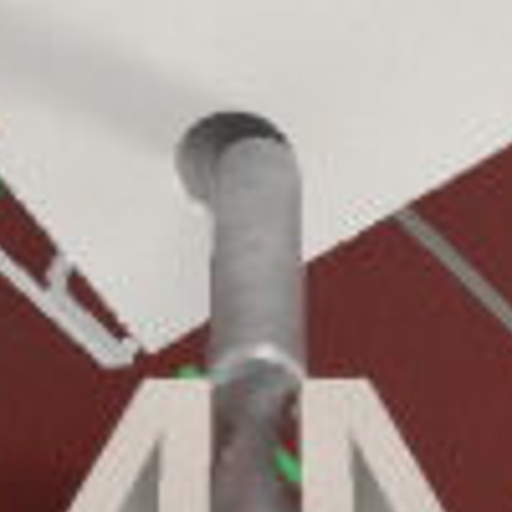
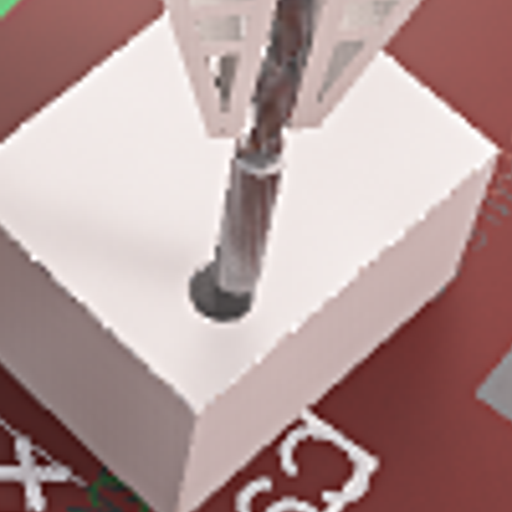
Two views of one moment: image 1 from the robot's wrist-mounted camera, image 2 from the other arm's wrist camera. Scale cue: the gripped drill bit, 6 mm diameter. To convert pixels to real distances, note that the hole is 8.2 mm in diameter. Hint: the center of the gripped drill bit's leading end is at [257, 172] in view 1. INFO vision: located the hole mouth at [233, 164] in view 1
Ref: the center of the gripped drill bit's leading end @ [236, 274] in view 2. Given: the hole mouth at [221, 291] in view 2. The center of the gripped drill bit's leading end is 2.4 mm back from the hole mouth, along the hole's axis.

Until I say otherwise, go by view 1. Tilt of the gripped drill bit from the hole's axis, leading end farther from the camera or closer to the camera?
farther
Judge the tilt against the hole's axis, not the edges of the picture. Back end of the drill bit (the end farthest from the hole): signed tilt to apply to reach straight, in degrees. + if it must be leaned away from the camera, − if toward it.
2°
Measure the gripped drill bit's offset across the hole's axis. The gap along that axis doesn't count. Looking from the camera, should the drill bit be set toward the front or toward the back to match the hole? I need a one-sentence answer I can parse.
It should be set toward the back.
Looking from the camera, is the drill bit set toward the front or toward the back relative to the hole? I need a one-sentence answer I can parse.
It is set toward the front.
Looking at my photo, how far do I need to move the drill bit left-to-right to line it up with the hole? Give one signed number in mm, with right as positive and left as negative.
-2 mm
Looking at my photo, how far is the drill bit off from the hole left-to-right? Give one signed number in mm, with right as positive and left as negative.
+2 mm
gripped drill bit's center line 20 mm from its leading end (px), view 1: [257, 324]
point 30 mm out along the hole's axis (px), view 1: [229, 416]
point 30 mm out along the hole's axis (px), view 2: [248, 167]
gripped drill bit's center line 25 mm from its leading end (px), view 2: [257, 164]
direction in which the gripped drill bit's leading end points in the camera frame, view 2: [-0.01, 0.56, 0.83]
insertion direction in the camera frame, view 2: [-0.02, 0.53, 0.85]
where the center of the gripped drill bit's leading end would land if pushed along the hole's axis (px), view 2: [233, 284]
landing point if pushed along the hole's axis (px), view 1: [257, 154]
